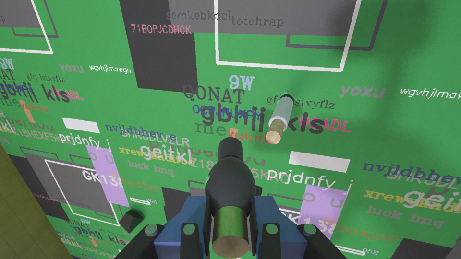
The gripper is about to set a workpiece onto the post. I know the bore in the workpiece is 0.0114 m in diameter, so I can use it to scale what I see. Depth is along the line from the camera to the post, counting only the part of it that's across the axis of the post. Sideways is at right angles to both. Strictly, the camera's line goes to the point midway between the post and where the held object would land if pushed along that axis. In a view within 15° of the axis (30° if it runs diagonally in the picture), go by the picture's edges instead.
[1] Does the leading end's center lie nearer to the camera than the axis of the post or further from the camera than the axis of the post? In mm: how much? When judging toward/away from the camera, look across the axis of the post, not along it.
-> Further, 16 mm

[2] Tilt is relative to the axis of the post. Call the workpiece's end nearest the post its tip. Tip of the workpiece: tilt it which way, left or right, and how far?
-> 19.3° to the right

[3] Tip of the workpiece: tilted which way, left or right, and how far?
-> 19.3° to the left

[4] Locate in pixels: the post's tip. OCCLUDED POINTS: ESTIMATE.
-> (272, 137)

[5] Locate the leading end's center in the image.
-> (230, 146)

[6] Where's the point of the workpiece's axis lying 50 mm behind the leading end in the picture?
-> (230, 199)

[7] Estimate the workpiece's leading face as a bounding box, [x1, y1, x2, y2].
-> [218, 136, 242, 156]

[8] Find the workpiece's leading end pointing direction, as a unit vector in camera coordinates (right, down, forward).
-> [0.00, -0.48, 0.88]

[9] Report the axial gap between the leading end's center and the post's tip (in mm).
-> 13 mm

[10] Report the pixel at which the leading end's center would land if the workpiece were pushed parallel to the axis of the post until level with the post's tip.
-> (235, 139)

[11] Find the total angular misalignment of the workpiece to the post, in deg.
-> 20.0 degrees
